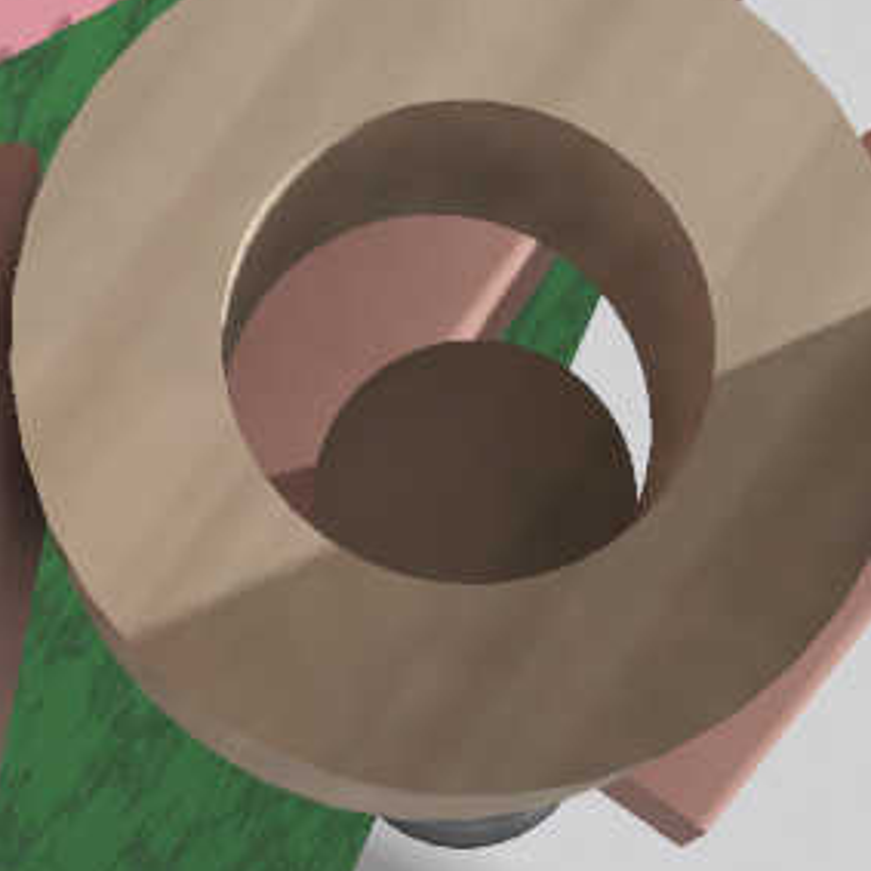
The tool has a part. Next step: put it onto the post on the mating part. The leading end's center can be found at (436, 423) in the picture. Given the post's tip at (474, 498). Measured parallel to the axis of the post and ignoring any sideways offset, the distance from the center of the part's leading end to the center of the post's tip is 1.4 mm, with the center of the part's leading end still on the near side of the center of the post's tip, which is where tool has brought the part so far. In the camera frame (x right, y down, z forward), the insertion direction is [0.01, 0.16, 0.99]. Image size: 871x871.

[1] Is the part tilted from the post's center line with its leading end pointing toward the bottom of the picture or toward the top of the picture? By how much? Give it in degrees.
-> Down, 1°
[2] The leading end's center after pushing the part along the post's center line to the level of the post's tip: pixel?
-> (437, 429)
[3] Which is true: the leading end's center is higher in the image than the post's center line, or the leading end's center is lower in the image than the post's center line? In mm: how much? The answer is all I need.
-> Higher, 2.8 mm
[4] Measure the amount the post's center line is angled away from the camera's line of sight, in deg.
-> 8°
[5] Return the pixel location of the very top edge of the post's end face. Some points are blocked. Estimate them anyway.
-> (474, 339)
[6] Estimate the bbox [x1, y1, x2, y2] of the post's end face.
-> [312, 339, 637, 660]
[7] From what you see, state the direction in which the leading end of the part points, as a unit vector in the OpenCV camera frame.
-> [-0.07, 0.18, 0.98]
